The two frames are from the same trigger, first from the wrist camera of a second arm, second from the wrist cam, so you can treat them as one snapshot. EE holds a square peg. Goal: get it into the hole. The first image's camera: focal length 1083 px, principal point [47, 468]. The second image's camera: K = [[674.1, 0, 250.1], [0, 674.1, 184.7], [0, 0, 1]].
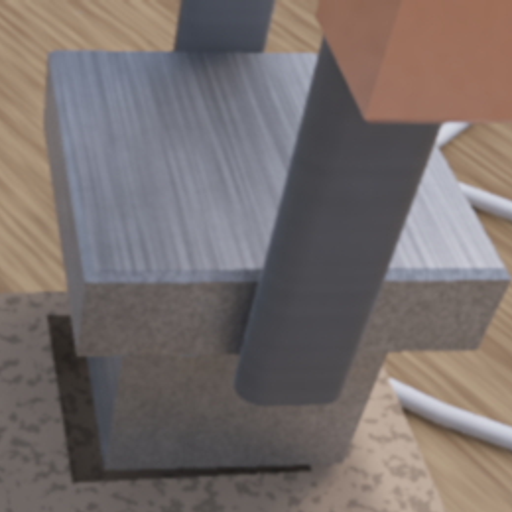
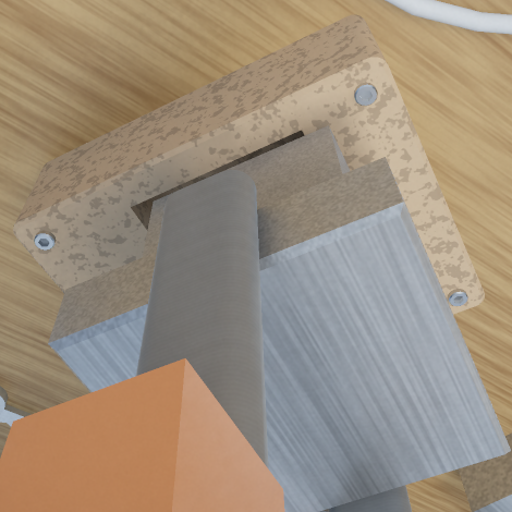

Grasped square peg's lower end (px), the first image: [203, 380]
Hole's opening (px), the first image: [172, 389]
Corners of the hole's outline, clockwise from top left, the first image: [46, 315], [257, 308], [312, 471], [72, 483]
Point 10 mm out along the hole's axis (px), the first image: [181, 343]
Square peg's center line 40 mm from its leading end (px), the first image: [254, 163]
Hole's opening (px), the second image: [256, 239]
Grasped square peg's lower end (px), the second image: [278, 236]
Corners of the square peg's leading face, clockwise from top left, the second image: [153, 201], [328, 125], [396, 268], [237, 328]
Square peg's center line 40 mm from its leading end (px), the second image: [294, 394]
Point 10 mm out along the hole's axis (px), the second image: [258, 271]
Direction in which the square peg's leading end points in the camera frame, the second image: [-0.02, -0.51, 0.86]
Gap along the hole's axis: 2 mm
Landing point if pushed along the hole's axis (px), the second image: [278, 231]
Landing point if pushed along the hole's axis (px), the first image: [201, 388]
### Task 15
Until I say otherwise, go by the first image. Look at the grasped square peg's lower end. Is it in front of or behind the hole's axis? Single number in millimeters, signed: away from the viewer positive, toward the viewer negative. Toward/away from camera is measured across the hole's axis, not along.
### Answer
1
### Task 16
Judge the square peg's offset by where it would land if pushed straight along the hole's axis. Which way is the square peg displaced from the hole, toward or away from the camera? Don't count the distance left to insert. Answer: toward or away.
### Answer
away
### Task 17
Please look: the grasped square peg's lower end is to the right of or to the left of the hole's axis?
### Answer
Right
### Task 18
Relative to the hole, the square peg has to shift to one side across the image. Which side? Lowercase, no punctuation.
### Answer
left
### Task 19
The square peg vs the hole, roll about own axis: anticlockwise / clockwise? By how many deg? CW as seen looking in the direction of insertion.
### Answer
Clockwise, 1°
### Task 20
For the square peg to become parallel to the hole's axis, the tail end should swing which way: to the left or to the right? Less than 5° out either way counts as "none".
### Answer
none
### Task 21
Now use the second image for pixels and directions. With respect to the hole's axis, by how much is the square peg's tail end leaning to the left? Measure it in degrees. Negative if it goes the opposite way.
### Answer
0
